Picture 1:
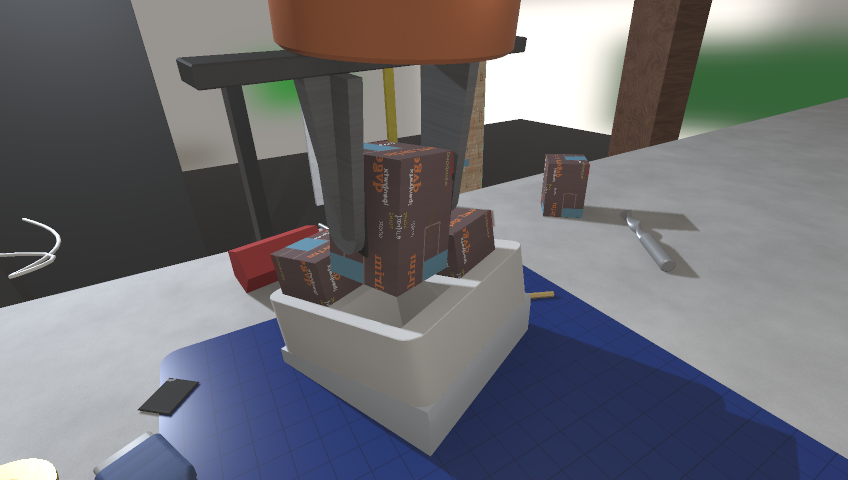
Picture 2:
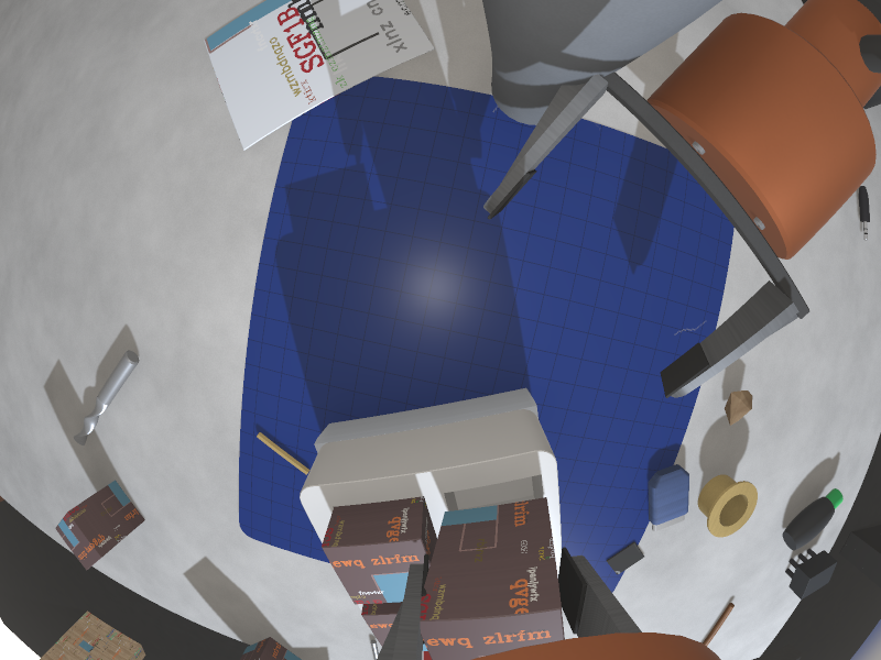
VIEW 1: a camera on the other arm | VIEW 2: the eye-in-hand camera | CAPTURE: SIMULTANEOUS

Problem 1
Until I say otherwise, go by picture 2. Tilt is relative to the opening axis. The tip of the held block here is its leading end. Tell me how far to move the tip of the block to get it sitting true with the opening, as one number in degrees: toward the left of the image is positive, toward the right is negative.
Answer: 7°
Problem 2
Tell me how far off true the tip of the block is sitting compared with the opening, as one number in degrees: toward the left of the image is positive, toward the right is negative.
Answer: -7°
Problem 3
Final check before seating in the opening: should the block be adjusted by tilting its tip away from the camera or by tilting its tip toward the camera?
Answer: It should be adjusted by tilting its tip 10° toward the camera.
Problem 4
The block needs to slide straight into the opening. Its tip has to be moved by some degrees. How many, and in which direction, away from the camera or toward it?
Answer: 10 degrees, toward the camera.
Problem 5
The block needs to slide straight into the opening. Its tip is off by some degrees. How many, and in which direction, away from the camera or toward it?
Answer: 10 degrees, away from the camera.
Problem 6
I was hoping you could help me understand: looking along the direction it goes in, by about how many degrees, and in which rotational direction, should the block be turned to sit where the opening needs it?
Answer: 2° clockwise
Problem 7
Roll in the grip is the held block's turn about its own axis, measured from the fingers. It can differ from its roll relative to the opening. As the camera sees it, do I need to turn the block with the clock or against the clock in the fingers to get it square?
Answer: with
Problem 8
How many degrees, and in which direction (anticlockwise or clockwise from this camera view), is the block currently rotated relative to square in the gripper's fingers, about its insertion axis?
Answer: 13°, anticlockwise
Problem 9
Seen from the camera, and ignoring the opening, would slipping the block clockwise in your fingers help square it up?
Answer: Yes
